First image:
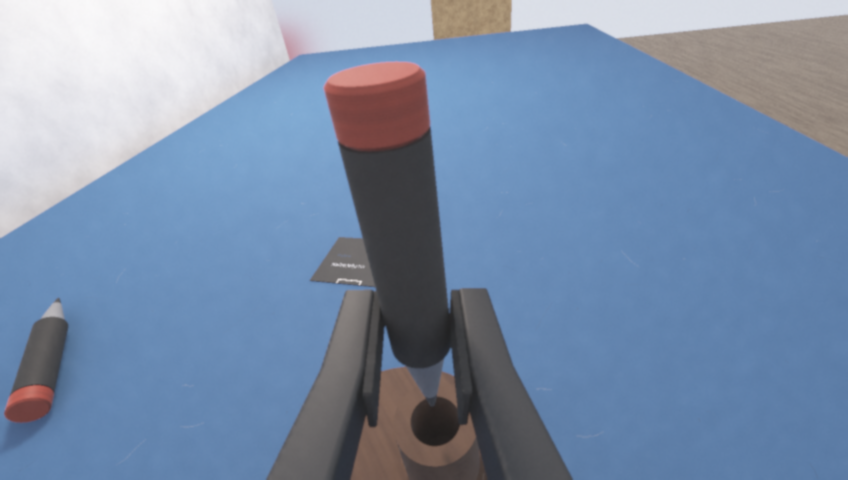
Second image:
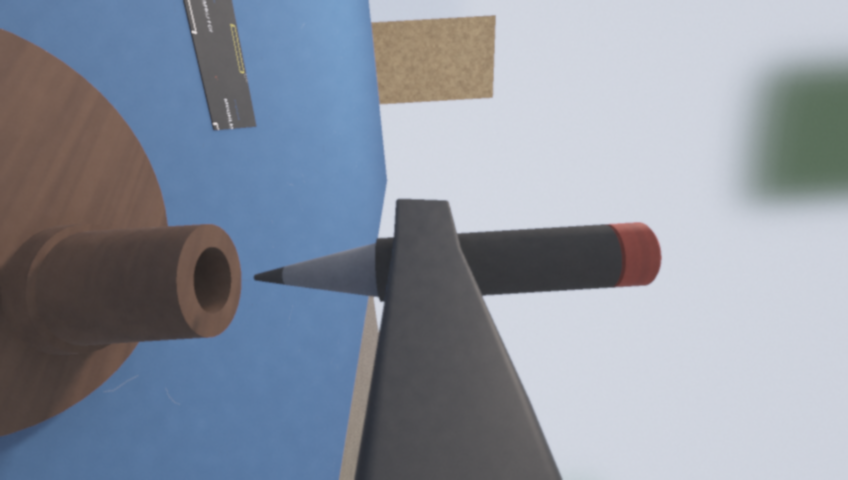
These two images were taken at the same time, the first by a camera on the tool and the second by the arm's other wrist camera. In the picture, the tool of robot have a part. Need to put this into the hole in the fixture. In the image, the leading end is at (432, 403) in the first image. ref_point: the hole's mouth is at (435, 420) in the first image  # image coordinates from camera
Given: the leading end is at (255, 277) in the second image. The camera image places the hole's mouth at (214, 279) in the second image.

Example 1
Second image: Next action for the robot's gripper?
It's lined up and straight, so slide it straight in.
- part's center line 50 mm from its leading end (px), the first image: (414, 305)
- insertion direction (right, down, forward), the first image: [0.11, 0.79, 0.60]
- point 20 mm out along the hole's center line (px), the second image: (286, 275)
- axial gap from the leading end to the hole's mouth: 11.4 mm
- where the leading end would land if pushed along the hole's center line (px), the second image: (213, 280)
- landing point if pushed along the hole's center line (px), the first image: (435, 420)
